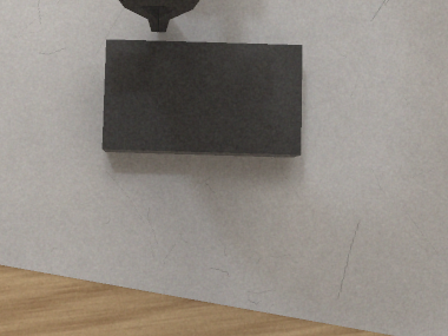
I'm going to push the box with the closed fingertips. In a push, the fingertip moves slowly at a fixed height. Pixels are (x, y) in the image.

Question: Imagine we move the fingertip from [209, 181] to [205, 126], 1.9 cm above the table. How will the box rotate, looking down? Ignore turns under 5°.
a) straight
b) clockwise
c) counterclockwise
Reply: a
